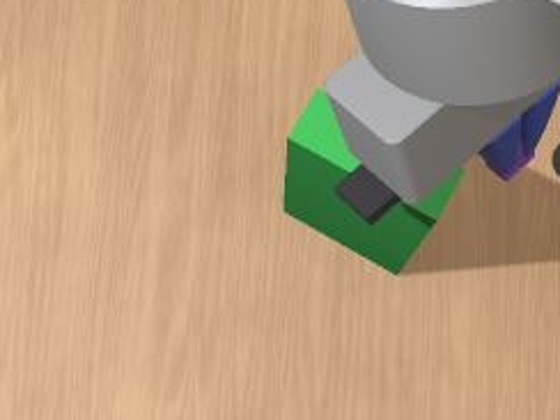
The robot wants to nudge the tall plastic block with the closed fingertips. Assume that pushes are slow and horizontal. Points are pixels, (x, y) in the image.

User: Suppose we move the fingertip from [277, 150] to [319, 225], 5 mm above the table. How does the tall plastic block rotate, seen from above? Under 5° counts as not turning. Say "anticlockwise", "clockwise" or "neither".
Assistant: anticlockwise
